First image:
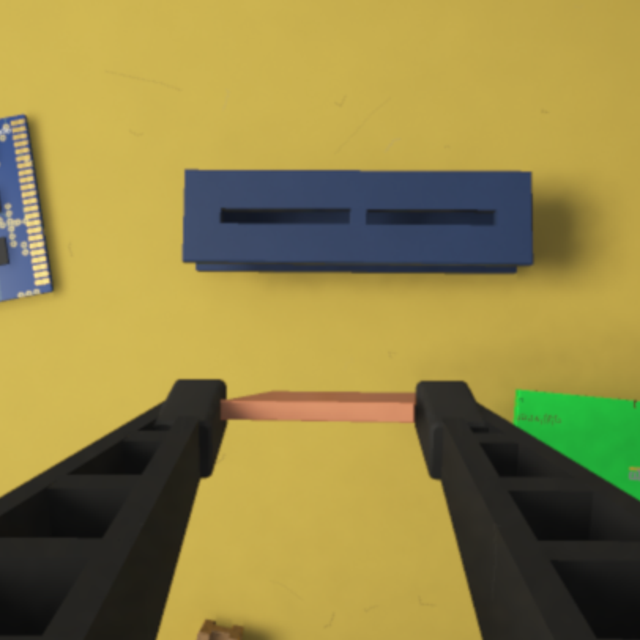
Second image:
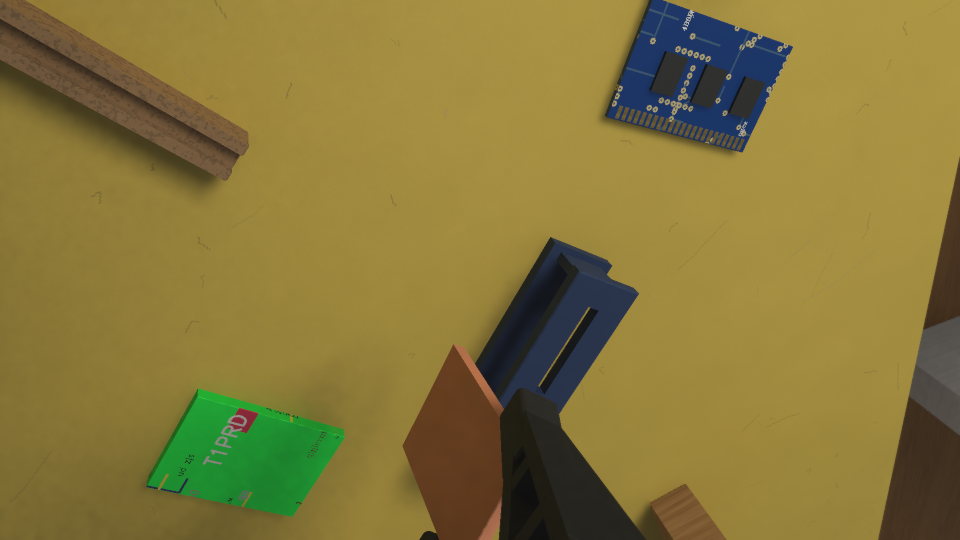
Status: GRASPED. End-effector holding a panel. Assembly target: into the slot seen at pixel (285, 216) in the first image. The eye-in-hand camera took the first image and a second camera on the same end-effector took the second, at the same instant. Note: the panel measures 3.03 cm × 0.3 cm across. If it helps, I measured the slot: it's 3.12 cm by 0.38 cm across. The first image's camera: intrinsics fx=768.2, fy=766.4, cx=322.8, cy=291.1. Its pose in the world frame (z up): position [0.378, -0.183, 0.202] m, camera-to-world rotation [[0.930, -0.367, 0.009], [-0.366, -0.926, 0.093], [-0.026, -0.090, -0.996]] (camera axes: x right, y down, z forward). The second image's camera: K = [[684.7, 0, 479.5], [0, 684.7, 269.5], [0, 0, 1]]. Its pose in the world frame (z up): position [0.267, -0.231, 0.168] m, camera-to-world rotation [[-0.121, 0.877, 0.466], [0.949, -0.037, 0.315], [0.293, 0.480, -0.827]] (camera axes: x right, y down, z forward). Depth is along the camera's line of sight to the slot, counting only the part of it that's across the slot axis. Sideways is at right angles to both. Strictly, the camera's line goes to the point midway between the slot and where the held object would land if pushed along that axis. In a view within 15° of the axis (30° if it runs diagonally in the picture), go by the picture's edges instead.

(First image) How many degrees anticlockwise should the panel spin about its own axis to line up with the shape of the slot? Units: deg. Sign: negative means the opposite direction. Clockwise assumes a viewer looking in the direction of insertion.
-0.3
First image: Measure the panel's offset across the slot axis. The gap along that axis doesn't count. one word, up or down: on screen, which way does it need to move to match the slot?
up
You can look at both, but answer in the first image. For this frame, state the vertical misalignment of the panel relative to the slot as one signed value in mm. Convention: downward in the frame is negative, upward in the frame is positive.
-42 mm
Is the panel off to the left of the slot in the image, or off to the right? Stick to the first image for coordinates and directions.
It's off to the right.
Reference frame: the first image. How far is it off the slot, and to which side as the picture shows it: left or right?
14 mm to the right
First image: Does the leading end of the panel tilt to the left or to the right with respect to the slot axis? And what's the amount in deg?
Right, 5.6 degrees
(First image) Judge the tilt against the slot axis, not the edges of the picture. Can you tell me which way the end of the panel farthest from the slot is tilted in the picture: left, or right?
Left
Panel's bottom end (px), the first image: (343, 398)
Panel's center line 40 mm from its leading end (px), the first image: (318, 410)
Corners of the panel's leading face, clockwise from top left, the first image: (272, 390), (415, 392), (415, 406), (272, 405)
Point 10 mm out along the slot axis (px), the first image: (281, 207)
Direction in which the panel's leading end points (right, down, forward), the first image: [0.12, 0.09, 0.99]
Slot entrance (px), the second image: (565, 352)
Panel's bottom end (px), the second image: (432, 396)
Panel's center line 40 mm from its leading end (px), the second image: (488, 509)
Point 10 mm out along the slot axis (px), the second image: (580, 372)
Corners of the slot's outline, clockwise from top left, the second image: (588, 307), (598, 310), (544, 394), (534, 391)
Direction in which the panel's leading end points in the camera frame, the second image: [-0.34, -0.40, 0.85]
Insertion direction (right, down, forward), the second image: [-0.29, -0.48, 0.83]
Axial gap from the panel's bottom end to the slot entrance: 17 mm
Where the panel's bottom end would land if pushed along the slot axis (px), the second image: (417, 356)
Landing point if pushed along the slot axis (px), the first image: (343, 395)
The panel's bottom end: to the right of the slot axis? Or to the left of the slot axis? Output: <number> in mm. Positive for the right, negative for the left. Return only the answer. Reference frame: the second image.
-37
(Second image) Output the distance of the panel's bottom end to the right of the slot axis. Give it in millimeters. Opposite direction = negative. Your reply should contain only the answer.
-37
